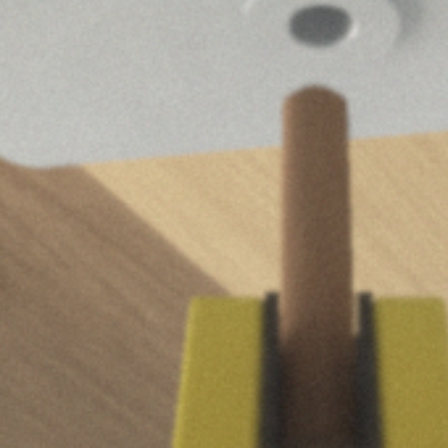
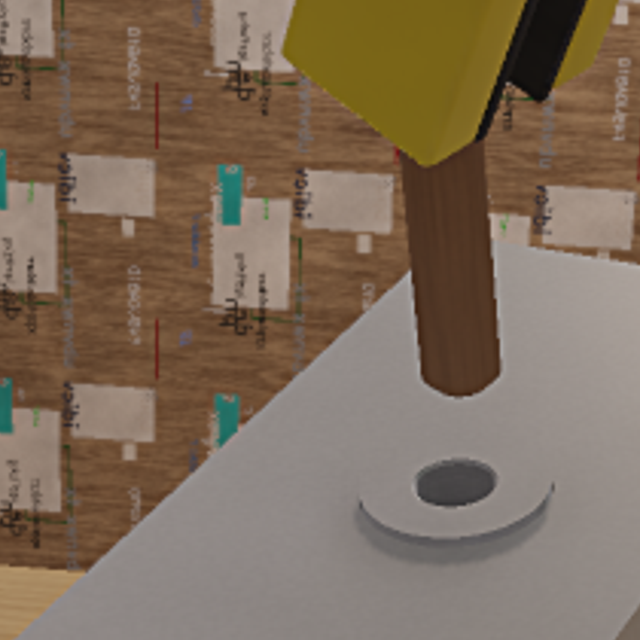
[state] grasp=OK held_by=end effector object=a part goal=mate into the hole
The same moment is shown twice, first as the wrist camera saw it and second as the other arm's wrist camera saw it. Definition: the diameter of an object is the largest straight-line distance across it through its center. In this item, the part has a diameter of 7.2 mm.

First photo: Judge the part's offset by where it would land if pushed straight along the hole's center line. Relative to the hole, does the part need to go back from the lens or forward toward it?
Back from the lens, 1 mm.
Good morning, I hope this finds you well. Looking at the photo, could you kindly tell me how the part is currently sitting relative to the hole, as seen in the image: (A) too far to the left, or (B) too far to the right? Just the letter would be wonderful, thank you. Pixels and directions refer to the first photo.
A
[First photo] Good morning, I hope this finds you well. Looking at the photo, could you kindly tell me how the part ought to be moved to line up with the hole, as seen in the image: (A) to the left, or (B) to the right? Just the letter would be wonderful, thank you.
B
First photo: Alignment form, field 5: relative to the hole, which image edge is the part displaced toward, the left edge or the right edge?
Left edge
